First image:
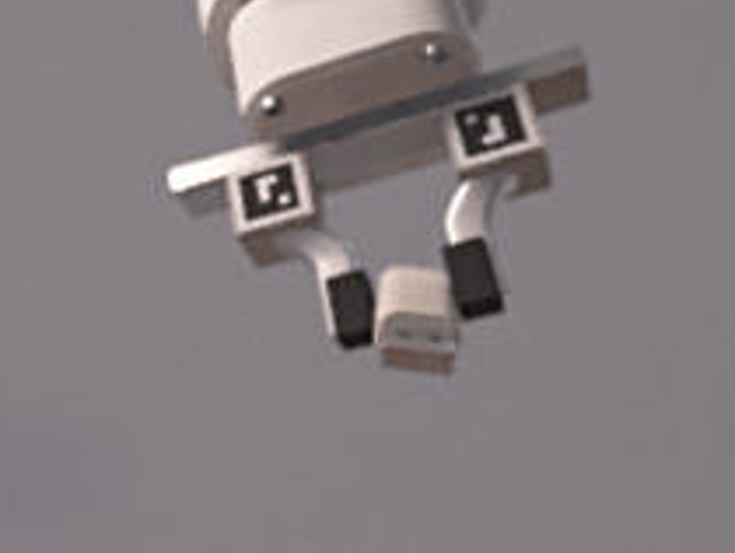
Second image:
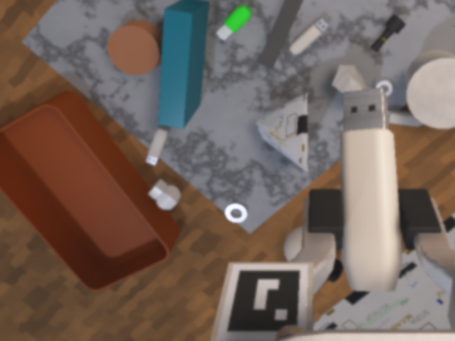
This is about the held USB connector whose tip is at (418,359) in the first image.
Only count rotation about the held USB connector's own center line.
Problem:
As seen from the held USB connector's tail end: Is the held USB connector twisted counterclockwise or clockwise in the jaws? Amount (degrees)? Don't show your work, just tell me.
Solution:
counterclockwise, 23 degrees
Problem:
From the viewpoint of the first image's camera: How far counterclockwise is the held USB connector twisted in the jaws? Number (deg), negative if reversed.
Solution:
-23
